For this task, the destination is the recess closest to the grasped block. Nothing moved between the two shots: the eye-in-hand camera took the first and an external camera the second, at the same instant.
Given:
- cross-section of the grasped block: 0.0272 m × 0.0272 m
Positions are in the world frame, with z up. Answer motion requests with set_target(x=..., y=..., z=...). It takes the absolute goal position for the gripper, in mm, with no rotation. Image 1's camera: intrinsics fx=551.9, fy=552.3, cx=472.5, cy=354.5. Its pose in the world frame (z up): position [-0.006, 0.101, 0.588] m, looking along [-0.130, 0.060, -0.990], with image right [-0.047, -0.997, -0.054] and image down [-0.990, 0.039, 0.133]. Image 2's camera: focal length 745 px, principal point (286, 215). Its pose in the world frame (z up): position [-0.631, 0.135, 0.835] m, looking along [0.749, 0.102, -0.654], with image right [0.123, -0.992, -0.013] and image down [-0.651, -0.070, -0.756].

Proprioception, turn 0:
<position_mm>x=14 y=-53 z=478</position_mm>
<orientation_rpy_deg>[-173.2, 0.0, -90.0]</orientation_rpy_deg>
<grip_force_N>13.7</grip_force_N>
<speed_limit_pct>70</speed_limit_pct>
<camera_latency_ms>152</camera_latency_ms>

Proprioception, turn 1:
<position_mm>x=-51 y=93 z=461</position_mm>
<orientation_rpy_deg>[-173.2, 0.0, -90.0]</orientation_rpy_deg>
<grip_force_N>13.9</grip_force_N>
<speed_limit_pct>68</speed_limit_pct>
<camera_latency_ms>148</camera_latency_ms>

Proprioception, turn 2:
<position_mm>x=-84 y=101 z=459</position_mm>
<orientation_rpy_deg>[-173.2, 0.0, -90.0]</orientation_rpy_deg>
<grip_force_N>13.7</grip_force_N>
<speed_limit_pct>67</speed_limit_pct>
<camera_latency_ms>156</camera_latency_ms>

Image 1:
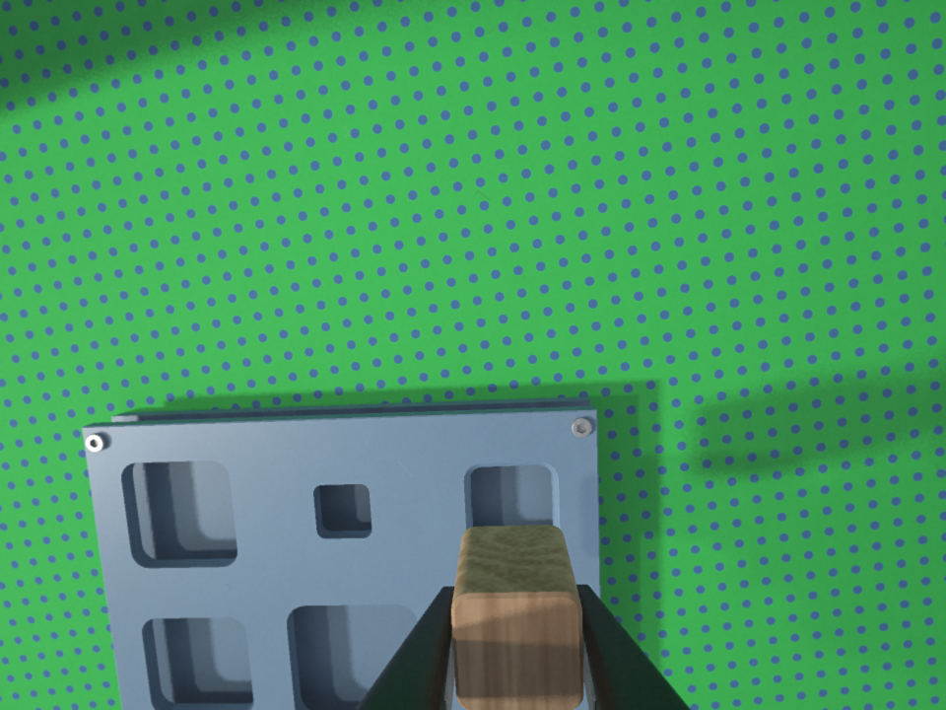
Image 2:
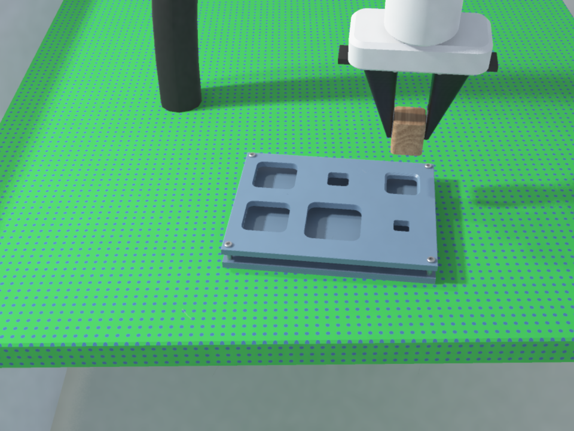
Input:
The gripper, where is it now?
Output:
x=-84 y=101 z=459
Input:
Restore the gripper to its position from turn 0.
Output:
set_target(x=14, y=-53, z=478)
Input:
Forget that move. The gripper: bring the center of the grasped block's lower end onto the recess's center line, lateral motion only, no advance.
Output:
set_target(x=-84, y=101, z=459)
